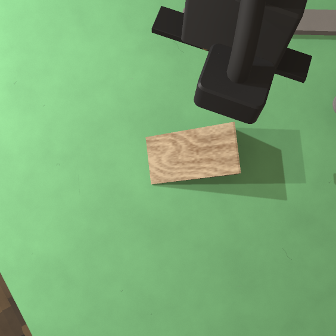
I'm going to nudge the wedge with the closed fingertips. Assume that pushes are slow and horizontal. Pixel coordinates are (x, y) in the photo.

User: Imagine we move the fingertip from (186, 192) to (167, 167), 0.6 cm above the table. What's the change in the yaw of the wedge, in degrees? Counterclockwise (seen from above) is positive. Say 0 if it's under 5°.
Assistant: -25

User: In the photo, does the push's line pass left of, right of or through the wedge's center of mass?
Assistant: Left of it

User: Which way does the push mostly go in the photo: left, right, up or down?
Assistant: up
